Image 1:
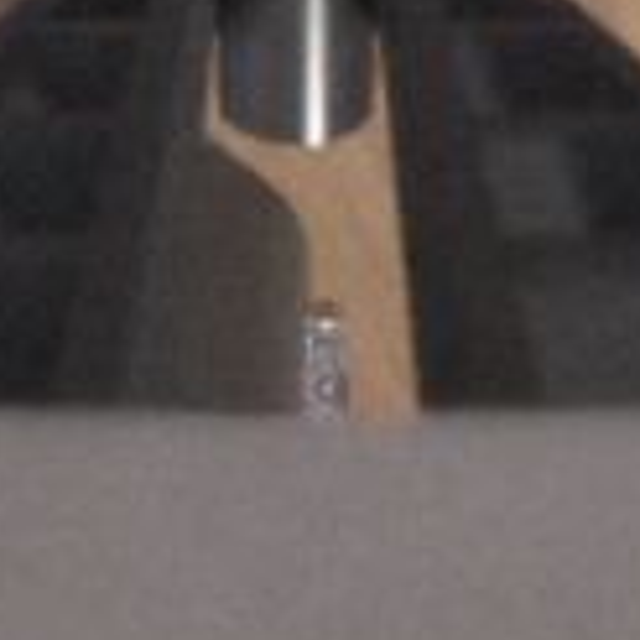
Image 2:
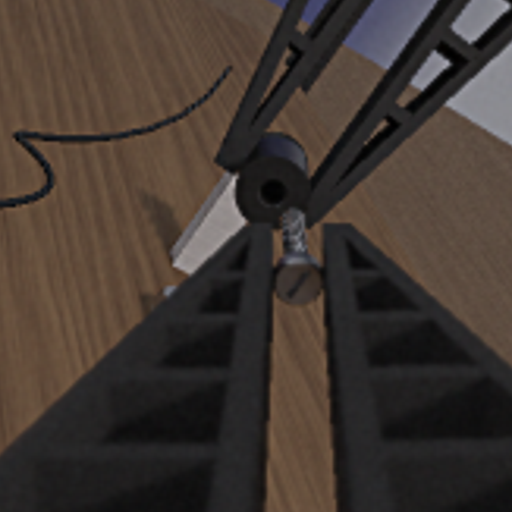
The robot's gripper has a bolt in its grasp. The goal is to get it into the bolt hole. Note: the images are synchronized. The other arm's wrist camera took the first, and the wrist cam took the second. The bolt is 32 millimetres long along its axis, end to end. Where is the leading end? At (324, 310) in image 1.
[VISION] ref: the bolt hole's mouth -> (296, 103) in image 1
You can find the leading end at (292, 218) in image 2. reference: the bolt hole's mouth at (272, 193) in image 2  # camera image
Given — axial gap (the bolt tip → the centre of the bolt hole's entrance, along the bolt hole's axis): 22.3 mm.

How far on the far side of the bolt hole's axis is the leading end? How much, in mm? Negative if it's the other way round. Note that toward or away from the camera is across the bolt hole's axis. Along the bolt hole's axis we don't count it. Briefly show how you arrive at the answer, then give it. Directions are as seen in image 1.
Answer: Image 1: leading end at (324, 310), bolt hole at (296, 103)
Image 2: leading end at (292, 218), bolt hole at (272, 193)
Let g be the gap along the axis, d the offset away from image 1's camera, and s the offset to the right in image 1
s ≈ 2.7 mm
In image 1 it looks 20.4 mm out along the axis: 0.85 g - 0.52 d = 20.4
In image 2 it looks 4.3 mm out along the axis: 0.22 g + 0.82 d + 0.53 s = 4.3
Solving: g = 22.5 mm, d = -2.5 mm
Answer: -2.5

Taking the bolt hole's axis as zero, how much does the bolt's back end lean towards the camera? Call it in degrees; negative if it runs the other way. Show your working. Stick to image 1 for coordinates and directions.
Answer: Leading end at (324, 310)
10 mm back along its center line: (328, 385)
If it were straight, that would be at (323, 388)
The difference has a component of 2.1 px farther from the camera
At about 6.25 px/mm, that's 2.1 / 6.25 = 0.3 mm
Its back end leans asin(0.3 / 10) = 2° that way, so its leading end points closer to the camera
Answer: -2

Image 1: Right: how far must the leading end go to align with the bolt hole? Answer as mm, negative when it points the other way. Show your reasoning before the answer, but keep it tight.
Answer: Leading end at (324, 310), bolt hole at (296, 103)
Gap along the axis ≈ 22.3 mm
Pushed straight in, it lands at (325, 117)
Its miss has a component of 29.4 px right
Scale that way ≈ 10.78 px/mm
Offset = 29.4 / 10.78 = 2.7 mm
Answer: -2.7
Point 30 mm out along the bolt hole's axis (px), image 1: (296, 354)
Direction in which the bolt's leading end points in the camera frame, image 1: [-0.05, -0.87, -0.49]
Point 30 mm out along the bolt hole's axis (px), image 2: (270, 233)
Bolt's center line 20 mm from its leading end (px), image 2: (296, 256)
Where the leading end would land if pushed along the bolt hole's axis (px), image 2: (291, 191)
